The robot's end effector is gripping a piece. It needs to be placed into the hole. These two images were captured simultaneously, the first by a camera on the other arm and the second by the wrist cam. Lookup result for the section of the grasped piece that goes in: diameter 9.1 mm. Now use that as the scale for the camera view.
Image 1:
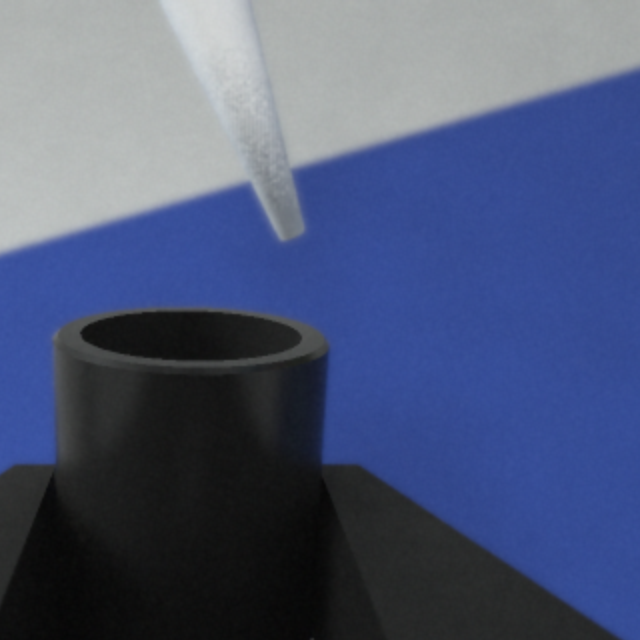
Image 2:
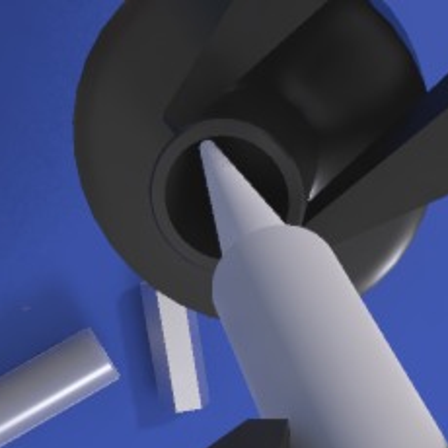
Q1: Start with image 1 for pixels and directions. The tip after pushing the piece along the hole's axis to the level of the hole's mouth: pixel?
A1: (286, 349)

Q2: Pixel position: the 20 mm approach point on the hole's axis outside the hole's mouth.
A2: (197, 38)

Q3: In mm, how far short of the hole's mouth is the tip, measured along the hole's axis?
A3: 8 mm

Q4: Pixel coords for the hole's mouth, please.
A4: (191, 333)

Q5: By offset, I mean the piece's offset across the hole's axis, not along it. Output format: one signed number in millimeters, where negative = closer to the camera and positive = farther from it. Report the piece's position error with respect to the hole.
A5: -4

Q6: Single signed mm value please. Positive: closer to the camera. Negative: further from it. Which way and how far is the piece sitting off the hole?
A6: 4

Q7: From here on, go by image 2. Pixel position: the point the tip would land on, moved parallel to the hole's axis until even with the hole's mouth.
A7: (215, 137)

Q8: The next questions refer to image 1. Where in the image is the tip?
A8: (292, 235)

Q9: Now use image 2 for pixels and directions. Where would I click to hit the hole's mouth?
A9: (226, 199)

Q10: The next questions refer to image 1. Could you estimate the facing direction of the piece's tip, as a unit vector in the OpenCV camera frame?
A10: [0.37, 0.83, 0.41]

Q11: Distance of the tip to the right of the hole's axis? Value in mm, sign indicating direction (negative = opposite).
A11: 7

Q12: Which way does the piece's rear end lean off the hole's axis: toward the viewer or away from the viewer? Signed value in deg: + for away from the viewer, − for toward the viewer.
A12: -7

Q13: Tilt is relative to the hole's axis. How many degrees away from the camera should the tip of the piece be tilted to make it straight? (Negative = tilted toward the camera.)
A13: -7°

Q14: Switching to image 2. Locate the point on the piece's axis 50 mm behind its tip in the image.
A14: (322, 375)

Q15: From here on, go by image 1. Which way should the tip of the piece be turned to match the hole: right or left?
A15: Left

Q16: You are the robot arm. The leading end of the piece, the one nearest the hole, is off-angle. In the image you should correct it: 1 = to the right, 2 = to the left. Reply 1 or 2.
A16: 2

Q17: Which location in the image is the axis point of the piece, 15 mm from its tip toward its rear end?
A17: (210, 11)

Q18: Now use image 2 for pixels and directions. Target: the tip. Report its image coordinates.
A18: (207, 147)

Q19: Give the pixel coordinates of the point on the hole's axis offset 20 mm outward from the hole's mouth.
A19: (205, 235)

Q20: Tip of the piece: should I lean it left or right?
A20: Right.

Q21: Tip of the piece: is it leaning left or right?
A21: Left.

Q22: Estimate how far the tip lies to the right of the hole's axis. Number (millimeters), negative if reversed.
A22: -1

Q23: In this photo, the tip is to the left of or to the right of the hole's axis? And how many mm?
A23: left, 1 mm
